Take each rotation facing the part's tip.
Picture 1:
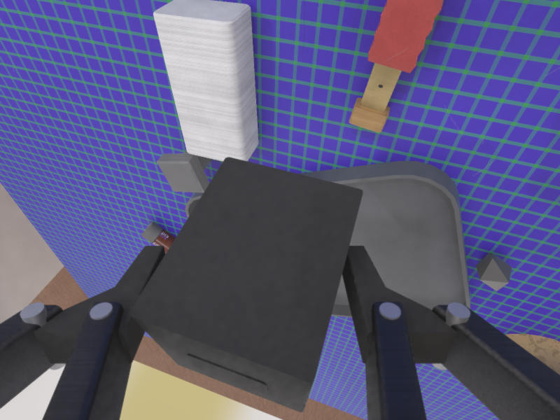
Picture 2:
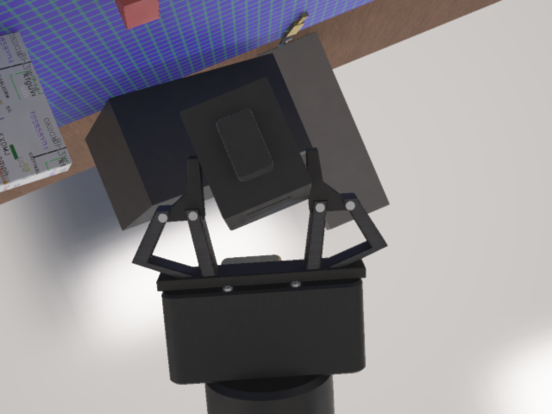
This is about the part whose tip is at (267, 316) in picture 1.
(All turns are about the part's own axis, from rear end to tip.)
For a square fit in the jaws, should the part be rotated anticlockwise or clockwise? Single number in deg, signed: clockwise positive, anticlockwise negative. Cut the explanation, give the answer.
+19
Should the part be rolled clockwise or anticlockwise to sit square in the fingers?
clockwise
